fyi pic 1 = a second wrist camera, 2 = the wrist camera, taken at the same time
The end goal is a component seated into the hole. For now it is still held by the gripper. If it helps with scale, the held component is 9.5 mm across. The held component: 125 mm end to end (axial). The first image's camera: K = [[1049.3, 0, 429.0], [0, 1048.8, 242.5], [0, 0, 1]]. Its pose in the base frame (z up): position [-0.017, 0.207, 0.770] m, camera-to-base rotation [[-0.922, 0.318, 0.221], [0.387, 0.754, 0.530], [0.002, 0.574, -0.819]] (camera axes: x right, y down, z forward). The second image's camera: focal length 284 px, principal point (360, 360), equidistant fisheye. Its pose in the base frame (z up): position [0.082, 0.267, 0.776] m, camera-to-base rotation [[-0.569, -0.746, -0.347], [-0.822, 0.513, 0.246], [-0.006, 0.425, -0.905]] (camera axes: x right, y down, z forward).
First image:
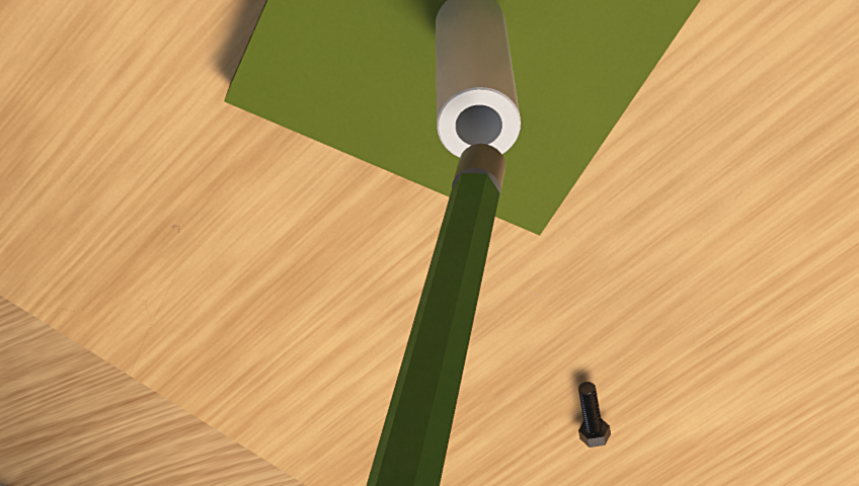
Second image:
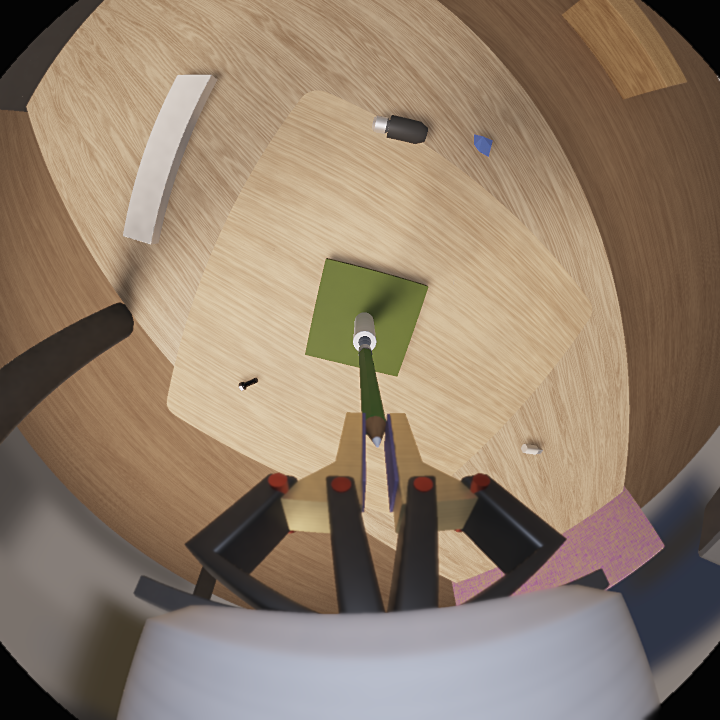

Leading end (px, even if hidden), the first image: (482, 162)
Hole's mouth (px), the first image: (478, 125)
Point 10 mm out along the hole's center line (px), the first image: (480, 149)
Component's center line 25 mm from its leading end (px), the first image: (467, 225)
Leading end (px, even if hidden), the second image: (364, 350)
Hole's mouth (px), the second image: (364, 342)
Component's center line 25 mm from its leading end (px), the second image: (366, 359)
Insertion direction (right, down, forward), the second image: [0.01, -0.43, 0.91]
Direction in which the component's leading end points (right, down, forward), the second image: [-0.02, -0.27, 0.96]
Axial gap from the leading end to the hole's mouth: 15.1 mm
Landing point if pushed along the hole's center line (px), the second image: (364, 342)
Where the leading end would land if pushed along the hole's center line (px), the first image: (479, 126)
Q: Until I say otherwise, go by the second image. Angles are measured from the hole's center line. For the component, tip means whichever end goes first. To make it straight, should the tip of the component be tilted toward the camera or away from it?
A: The tip should be tilted 9° toward the camera.
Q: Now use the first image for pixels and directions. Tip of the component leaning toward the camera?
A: No
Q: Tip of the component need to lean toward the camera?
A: Yes
